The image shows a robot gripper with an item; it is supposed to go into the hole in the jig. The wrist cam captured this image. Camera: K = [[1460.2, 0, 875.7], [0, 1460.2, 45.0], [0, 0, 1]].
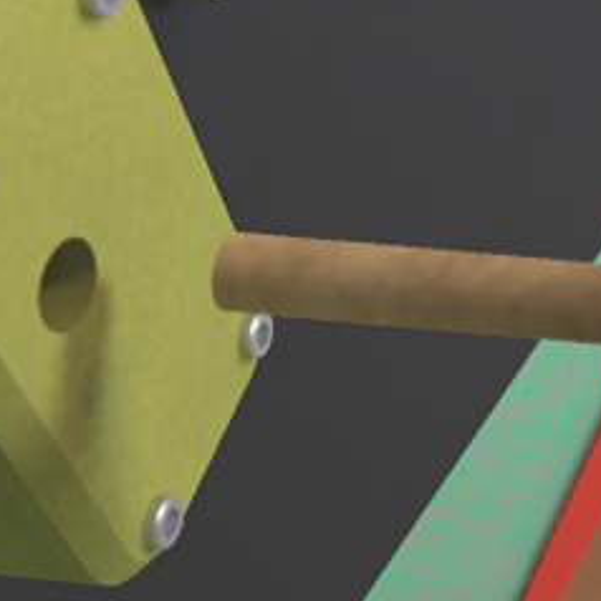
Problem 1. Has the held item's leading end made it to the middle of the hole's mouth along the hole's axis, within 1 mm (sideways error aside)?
no
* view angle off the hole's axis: 59.2 degrees
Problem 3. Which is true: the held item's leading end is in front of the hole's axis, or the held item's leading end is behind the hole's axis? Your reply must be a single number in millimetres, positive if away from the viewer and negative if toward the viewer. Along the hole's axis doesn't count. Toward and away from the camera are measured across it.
+2.8
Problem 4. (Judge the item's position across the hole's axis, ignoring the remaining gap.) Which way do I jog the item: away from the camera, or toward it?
toward
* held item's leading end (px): (231, 271)
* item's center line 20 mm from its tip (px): (510, 296)
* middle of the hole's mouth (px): (68, 284)
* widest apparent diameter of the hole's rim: 99 px
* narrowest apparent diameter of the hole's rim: 55 px
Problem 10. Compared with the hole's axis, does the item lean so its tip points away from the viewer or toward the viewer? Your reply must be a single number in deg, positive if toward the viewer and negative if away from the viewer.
0.0
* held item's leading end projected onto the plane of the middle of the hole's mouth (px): (96, 259)
